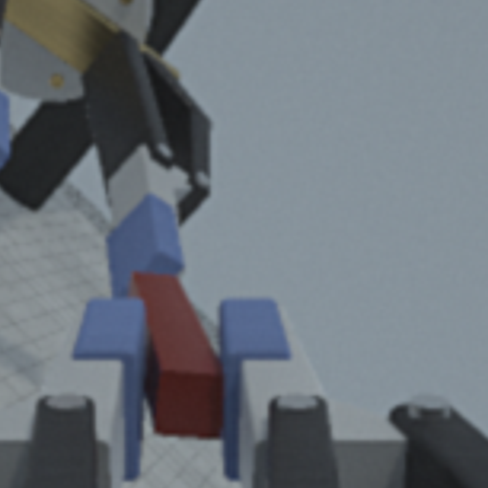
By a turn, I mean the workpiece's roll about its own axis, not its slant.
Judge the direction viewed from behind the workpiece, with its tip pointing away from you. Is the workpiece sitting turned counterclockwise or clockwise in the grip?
Clockwise

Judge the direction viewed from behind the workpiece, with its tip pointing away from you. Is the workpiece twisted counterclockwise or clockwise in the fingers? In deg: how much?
7° clockwise
